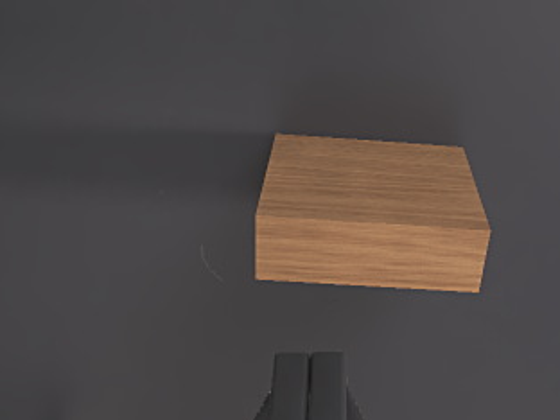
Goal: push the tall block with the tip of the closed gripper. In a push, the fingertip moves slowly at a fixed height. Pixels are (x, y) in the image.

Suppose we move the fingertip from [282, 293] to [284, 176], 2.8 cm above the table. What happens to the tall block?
It slides, and turns clockwise by about 35° (seen from above).
